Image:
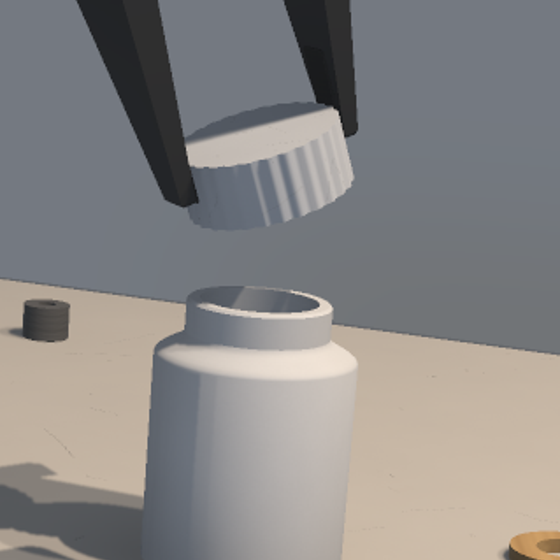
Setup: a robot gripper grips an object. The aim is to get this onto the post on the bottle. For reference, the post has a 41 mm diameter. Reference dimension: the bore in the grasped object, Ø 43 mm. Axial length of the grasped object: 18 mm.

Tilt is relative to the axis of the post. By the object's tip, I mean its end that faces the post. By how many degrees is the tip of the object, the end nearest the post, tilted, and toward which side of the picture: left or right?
18° to the right
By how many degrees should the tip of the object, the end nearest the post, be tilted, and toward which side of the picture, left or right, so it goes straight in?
18° to the left
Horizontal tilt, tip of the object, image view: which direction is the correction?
Left
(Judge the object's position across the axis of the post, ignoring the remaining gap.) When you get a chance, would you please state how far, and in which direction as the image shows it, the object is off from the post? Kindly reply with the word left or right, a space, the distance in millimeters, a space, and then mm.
right 1.0 mm
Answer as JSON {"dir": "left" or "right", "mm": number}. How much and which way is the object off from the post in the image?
{"dir": "right", "mm": 1.0}
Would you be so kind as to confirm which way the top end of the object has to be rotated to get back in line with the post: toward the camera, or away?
Away
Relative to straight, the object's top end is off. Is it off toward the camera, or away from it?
toward
